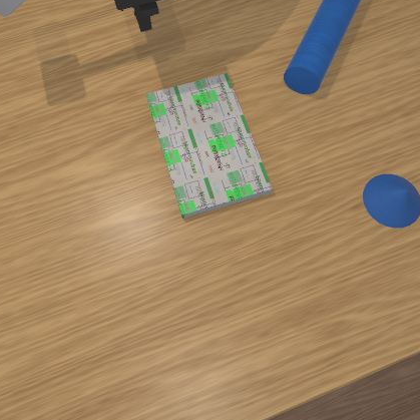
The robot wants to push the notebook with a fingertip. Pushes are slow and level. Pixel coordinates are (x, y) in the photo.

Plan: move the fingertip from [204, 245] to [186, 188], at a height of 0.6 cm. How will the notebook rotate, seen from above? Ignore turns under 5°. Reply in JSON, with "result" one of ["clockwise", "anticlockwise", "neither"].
{"result": "clockwise"}
